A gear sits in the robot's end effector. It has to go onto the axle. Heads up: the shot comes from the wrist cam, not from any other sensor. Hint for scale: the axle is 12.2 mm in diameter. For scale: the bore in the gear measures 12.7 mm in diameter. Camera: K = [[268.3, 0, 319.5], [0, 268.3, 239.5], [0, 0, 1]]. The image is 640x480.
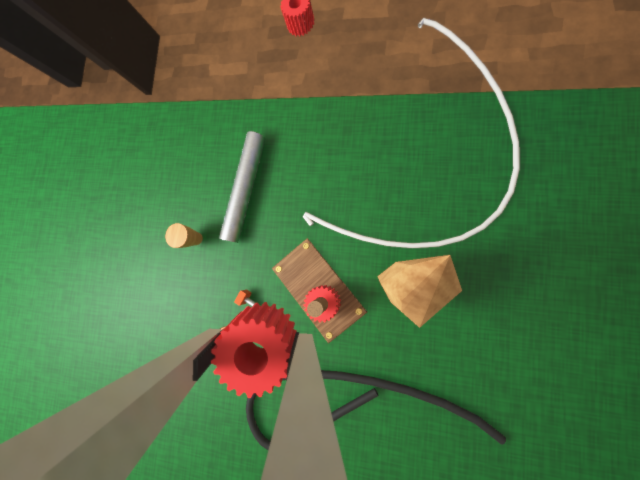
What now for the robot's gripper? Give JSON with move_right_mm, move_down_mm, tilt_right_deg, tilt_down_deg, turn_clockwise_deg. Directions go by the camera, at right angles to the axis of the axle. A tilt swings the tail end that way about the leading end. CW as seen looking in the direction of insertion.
{"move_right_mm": 6.8, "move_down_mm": 1.3, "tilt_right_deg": -10, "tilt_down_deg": -8, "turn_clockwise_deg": 0}
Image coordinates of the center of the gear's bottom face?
(264, 334)
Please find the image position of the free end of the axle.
(314, 309)
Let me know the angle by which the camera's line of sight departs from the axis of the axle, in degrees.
14
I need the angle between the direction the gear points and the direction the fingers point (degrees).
0
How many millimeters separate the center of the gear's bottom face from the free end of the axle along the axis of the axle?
Unclear when looking along the axis: probably 66 to 88 mm. A look from the side would help.
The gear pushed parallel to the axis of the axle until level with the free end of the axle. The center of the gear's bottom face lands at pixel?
(306, 307)
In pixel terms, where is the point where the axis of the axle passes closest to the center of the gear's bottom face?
(278, 337)
